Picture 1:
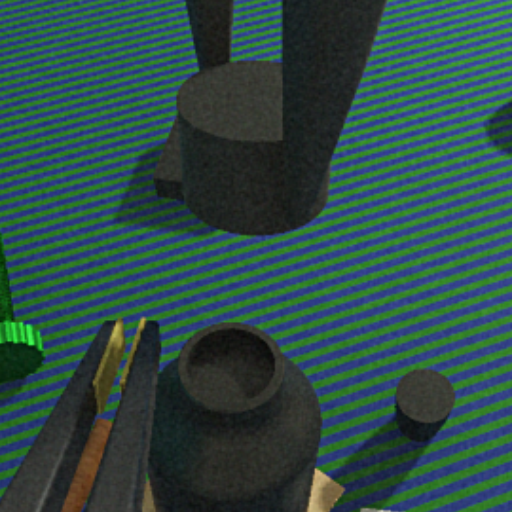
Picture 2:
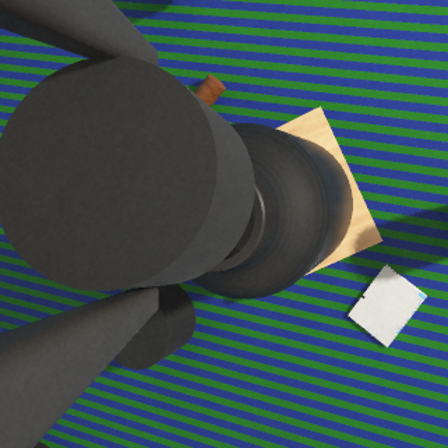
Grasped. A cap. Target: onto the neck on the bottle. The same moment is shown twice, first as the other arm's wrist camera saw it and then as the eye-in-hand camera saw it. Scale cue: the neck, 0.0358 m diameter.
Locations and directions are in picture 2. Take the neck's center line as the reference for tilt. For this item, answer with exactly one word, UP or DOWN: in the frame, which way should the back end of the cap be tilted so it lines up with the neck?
DOWN
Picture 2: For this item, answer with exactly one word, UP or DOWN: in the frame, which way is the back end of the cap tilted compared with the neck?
UP
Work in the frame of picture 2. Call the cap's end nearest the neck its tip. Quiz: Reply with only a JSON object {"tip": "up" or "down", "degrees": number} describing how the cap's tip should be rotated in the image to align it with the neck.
{"tip": "up", "degrees": 7.1}
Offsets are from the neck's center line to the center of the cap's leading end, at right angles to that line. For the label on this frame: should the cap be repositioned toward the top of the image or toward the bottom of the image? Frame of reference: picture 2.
Bottom
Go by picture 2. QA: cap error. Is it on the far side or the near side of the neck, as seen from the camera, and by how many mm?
Near side, 13.6 mm
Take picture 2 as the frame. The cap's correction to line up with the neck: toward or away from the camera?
Away
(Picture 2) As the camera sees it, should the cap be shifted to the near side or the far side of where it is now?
the far side
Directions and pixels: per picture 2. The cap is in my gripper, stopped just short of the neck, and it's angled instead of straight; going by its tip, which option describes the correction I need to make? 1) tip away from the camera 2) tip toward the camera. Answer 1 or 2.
2
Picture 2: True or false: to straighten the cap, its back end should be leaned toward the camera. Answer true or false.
false
